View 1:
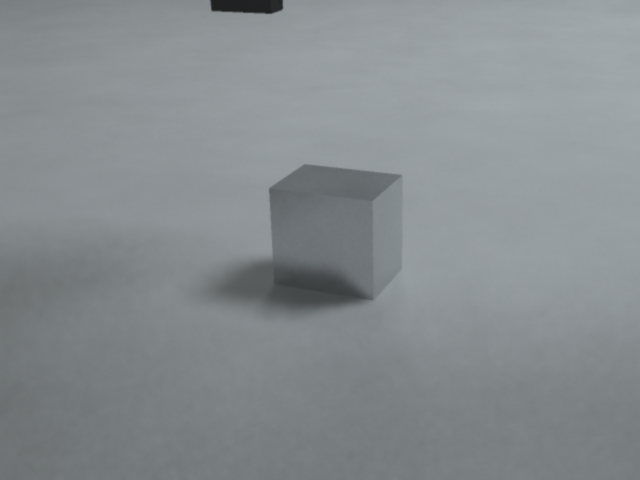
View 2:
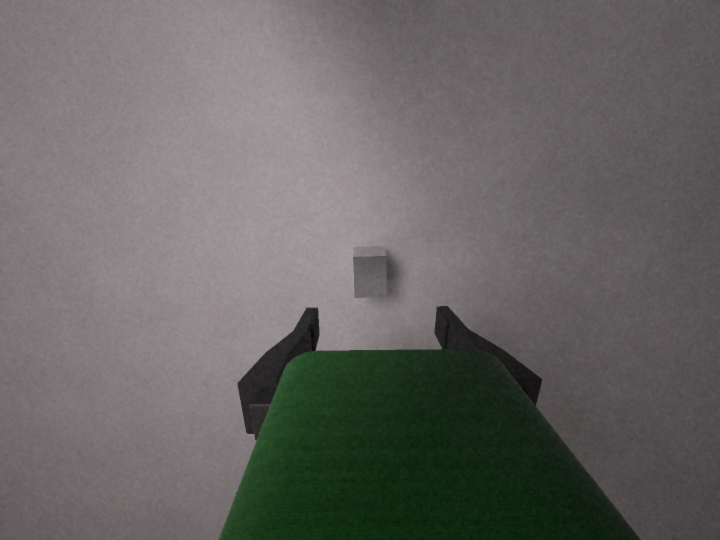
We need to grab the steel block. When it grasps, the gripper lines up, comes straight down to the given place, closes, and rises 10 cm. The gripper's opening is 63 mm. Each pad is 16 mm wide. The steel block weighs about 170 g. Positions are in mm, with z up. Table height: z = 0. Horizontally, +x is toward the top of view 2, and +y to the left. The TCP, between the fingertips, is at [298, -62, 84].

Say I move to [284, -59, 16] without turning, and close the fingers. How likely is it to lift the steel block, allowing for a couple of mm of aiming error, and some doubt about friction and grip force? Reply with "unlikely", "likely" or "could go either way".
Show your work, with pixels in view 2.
Open fingertips: [328, 294] and [407, 293]
Their height above the table: 16 mm
Way in: clear.
The fingers overlap it by 14 mm from their tips.
Width at the pads: 23 mm
Once gripped, the pads press on it head-on.
Weight: about 170 g
Center of mass: [369, 270], 15 mm horizontally from the middle of where it's gripped
The pads can hold that.
Answer: likely

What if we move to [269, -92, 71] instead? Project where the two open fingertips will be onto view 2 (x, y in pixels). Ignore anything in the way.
[373, 352] and [474, 351]

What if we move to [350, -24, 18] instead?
[274, 210] and [363, 209]

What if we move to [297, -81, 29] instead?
[355, 285] and [440, 284]

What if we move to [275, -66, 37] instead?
[334, 317] and [421, 316]
